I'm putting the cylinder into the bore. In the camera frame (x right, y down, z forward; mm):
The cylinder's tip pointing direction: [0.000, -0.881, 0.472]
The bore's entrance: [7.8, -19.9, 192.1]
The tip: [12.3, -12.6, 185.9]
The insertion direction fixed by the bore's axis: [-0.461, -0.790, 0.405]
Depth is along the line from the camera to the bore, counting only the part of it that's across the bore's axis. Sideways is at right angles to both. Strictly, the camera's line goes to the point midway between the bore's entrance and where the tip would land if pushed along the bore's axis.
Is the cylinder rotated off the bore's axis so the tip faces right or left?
right
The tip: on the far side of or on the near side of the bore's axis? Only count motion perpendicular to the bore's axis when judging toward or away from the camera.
near side
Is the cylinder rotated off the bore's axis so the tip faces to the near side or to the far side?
far side
